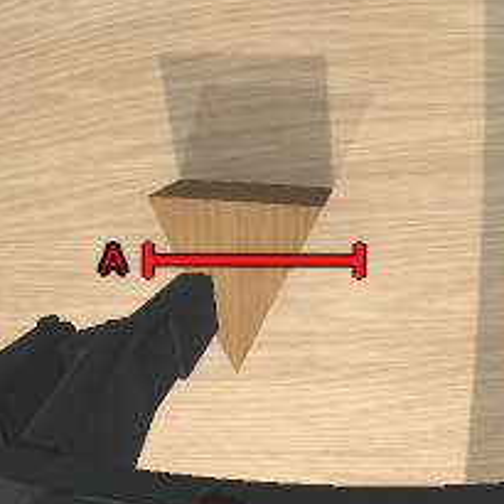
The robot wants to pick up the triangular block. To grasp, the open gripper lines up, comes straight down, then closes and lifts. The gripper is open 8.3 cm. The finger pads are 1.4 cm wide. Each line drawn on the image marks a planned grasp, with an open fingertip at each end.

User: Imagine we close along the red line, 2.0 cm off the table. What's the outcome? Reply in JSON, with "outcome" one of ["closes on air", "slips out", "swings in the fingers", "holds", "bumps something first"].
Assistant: {"outcome": "holds"}
